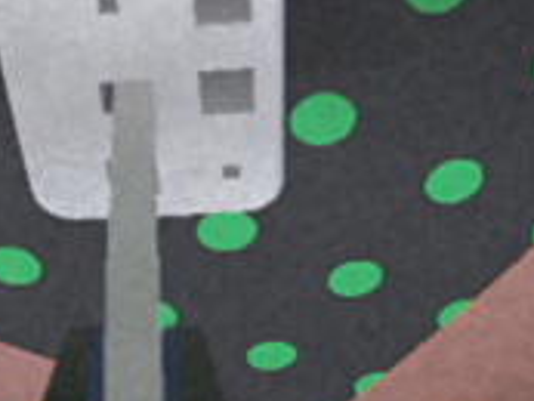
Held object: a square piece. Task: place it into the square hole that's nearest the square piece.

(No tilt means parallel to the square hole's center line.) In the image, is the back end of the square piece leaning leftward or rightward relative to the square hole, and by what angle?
Rightward, 2°
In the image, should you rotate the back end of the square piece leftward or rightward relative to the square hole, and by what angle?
Leftward, 2°
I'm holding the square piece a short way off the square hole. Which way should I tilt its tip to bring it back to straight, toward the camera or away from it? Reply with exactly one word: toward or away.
away
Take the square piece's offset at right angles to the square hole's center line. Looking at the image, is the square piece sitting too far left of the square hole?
No
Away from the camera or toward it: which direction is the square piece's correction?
Away from the camera.
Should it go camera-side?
No.
